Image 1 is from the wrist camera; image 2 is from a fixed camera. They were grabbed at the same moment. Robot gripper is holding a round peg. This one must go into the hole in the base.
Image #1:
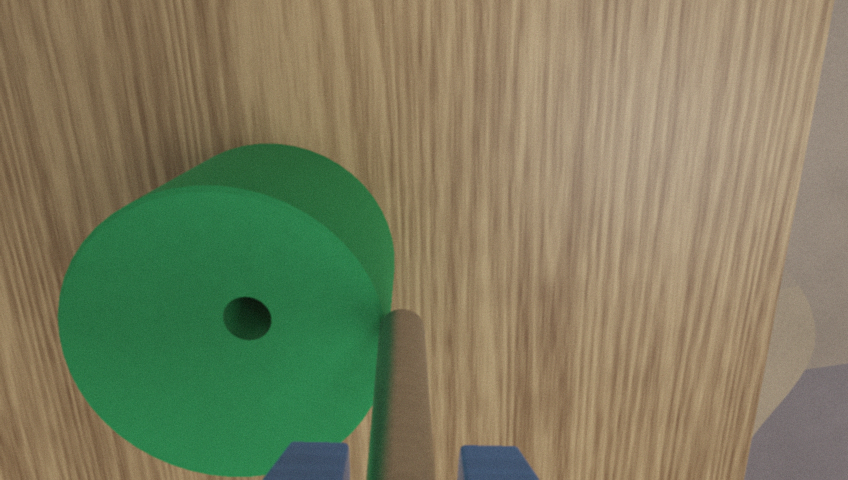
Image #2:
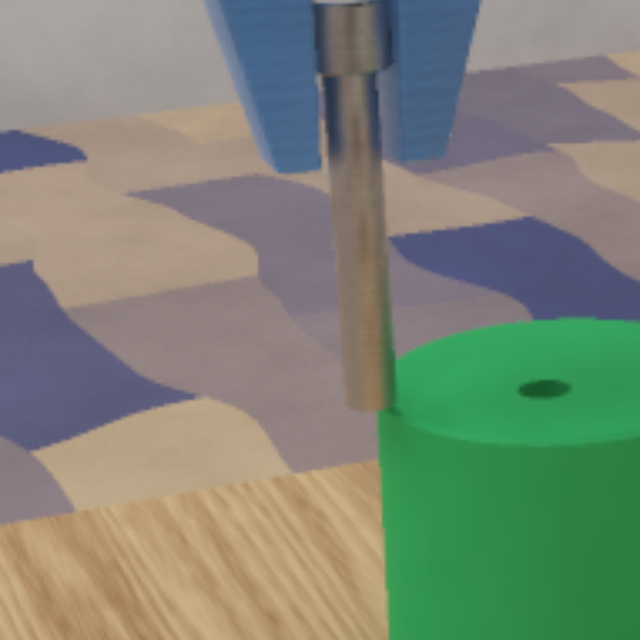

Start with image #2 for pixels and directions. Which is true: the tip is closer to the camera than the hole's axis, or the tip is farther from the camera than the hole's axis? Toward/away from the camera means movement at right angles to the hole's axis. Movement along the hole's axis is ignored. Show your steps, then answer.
Image #2: tip at (371, 401), hole at (544, 389)
Image #1: tip at (401, 329), hole at (247, 318)
Let g be the gap along the axis, d the offset away from image #2's camera, and s the offset to the right in image #2
s ≈ -29.1 mm
In image #2 it looks -0.9 mm out along the axis: 0.94 g + 0.34 d + 0.01 s = -0.9
In image #1 it looks -11.9 mm out along the axis: 0.5 g + 0.83 d + 0.24 s = -11.9
Solving: g = 1.9 mm, d = -7.1 mm
Answer: Closer
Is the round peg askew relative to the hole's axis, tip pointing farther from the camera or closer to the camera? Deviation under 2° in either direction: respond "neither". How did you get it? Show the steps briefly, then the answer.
If it were straight, the round peg would be seen about 70° from end-on
It's seen about 69° from end-on
Its rear end leans 70 - 69 = 1° closer to the camera, so its tip points farther from the camera
Answer: neither
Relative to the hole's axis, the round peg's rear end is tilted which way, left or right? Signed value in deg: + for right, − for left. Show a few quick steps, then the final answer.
Tip at (371, 401)
50 mm back along its center line: (352, 116)
If it were straight, that would be at (355, 115)
The difference has a component of 3.6 px left
At about 6.34 px/mm, that's 3.6 / 6.34 = 0.6 mm
Its rear end leans asin(0.6 / 50) = 1° that way, so its tip points right
Answer: -1
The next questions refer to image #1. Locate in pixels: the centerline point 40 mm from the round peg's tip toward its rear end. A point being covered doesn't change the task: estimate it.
(400, 472)
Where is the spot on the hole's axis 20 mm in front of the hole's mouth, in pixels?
(213, 374)
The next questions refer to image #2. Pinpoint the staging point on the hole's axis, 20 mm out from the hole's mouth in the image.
(541, 280)
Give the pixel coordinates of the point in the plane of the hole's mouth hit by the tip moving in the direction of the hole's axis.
(372, 413)
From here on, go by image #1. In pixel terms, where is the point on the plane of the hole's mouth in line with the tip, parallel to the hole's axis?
(402, 324)
